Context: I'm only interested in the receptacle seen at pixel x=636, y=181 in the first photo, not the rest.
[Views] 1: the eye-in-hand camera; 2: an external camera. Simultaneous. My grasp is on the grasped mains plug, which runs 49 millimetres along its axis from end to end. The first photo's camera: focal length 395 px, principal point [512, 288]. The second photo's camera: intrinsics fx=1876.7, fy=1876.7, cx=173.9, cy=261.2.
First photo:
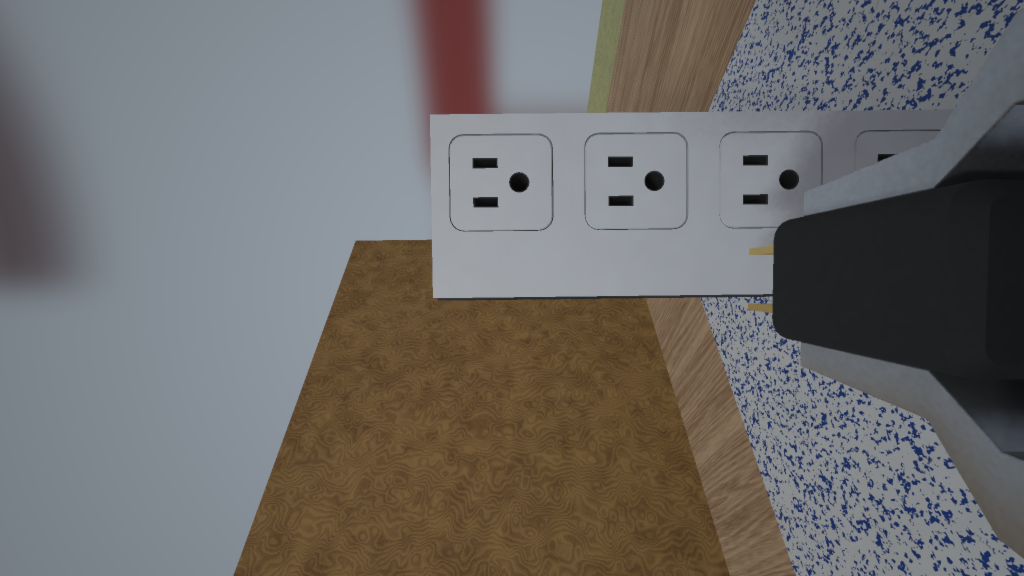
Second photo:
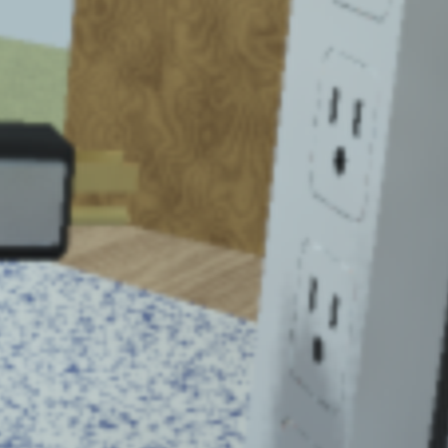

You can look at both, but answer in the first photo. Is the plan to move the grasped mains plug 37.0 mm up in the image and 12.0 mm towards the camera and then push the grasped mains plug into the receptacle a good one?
Yes. It's already straight, so go ahead.
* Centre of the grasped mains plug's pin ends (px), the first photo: [783, 279]
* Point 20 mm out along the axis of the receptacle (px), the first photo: [659, 163]
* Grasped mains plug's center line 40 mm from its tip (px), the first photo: [994, 280]
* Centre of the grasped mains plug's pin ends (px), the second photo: [128, 192]
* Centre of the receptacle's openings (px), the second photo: [342, 135]
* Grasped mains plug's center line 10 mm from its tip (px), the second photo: [86, 192]
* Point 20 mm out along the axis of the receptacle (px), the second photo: [258, 133]
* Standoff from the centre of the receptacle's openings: 38.0 mm
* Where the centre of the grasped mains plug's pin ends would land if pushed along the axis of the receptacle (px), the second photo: [279, 193]
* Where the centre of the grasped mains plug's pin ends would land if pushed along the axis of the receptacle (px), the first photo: [702, 279]
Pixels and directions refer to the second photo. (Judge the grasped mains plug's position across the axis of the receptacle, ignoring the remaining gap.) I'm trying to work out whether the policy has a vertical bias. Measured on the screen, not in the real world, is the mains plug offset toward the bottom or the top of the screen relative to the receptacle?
Bottom
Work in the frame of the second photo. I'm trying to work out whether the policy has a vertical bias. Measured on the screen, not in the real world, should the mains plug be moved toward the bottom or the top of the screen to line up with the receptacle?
Top
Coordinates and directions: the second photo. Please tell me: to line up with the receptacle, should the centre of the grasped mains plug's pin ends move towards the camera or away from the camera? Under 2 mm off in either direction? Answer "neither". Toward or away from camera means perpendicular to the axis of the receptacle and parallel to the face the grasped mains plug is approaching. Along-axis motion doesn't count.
Towards
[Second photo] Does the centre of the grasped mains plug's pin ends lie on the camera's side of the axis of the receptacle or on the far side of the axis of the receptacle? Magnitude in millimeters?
Far side, 36.4 mm
